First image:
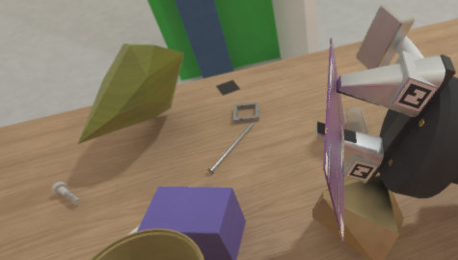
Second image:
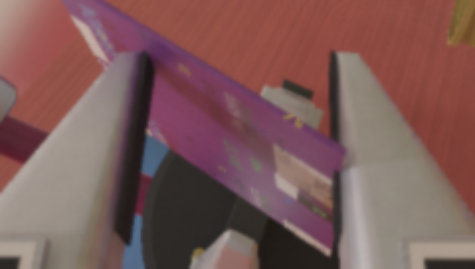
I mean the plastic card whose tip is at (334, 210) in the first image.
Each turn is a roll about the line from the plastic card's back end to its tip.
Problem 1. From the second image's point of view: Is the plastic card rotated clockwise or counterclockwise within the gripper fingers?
clockwise

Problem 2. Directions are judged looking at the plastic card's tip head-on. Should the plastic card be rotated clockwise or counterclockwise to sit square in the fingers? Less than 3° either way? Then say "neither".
clockwise

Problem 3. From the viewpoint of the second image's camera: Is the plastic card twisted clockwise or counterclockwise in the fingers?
clockwise

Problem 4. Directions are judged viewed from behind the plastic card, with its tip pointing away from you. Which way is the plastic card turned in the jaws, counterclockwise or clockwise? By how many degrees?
clockwise, 30°
